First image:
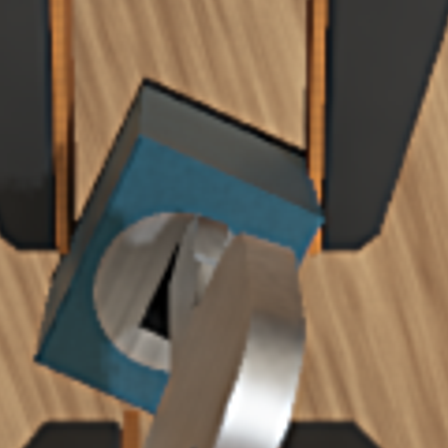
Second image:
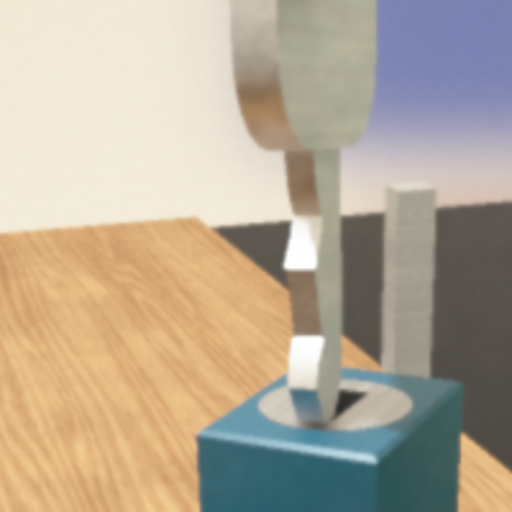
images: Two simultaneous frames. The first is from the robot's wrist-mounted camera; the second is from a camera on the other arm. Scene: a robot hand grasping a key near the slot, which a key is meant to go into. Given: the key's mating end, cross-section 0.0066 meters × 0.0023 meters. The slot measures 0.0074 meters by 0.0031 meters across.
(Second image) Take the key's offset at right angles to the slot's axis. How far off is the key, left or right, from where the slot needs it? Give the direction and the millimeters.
2 mm left
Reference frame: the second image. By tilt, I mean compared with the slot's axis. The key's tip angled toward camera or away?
toward
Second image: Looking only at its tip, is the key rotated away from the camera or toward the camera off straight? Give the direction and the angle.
Toward the camera, 8°
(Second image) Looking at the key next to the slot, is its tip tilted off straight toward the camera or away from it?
Its tip is tilted off toward the camera.
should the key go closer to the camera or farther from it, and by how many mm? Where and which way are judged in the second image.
farther from the camera, 4 mm
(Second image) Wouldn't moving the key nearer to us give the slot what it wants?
No
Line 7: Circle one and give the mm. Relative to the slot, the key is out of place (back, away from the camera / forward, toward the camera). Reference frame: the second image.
Forward, toward the camera, 4 mm
